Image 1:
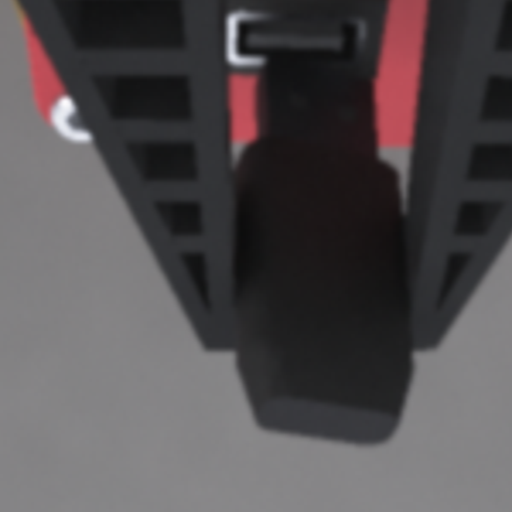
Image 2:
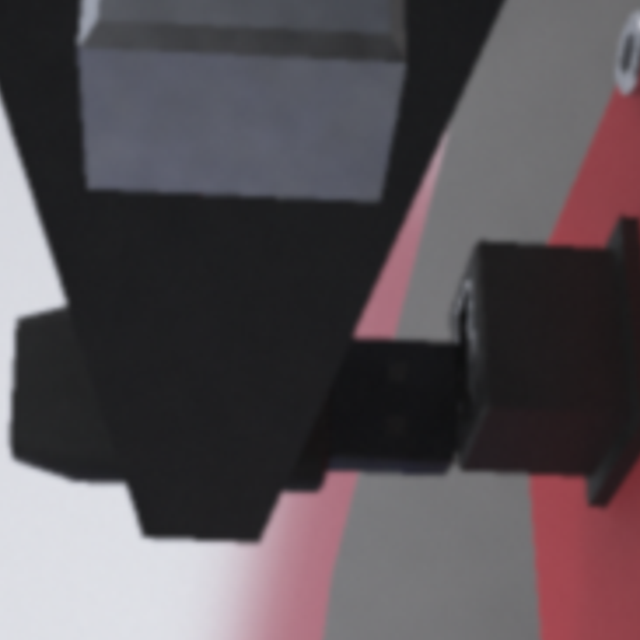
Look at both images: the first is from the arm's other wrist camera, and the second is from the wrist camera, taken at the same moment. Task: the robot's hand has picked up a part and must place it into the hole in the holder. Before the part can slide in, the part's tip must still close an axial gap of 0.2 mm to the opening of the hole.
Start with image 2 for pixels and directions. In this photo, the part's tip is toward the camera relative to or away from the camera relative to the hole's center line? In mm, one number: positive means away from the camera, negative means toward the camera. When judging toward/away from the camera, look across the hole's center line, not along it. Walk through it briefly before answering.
Image 2: tip at (451, 409), hole at (465, 356)
Image 1: tip at (314, 81), hole at (295, 40)
Let g be the gap along the axis, d the offset away from image 2's camera, and s the offset downward in image 2
s ≈ 4.9 mm
In image 2 it looks 0.8 mm out along the axis: 0.98 g + 0.22 d = 0.8
In image 1 it looks 1.8 mm across the axis (right is positive): -0.66 d + 0.75 s = 1.8
Solving: g = 0.2 mm, d = 2.8 mm
So: 2.8

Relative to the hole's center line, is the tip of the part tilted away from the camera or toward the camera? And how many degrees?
1° toward

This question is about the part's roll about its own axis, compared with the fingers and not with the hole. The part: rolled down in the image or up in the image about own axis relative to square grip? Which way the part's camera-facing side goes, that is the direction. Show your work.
Across its tip, its midline runs from (450, 470) to (452, 349)
Square in the fingers, that would run from (454, 461) to (448, 359)
So it's rolled about 17° down in the image
So: Down

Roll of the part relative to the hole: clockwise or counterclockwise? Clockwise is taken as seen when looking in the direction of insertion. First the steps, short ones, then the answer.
Across its tip, its midline runs from (450, 470) to (452, 349)
Matched to the hole, that would run from (454, 463) to (449, 357)
So it's rolled about 14° clockwise
So: Clockwise
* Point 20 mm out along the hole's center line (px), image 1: (302, 191)
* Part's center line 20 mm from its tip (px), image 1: (320, 234)
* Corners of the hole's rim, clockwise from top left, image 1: (235, 17), (359, 23), (354, 61), (234, 57)
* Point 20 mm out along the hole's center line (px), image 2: (250, 344)
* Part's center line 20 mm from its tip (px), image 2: (243, 400)
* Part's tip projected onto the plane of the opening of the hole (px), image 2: (453, 409)
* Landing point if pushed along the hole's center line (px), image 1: (314, 80)
